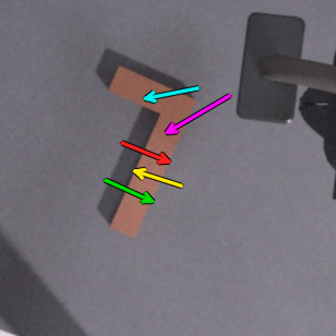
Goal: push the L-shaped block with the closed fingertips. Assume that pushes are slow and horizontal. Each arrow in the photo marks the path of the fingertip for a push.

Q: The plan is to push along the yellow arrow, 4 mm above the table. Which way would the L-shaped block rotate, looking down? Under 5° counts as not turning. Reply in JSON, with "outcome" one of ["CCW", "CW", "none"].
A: {"outcome": "CW"}

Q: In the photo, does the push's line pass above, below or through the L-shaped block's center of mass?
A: Below it

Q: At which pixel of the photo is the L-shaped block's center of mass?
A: [149, 143]

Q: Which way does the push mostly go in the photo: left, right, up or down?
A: left

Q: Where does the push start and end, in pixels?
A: From [181, 185] to [135, 171]
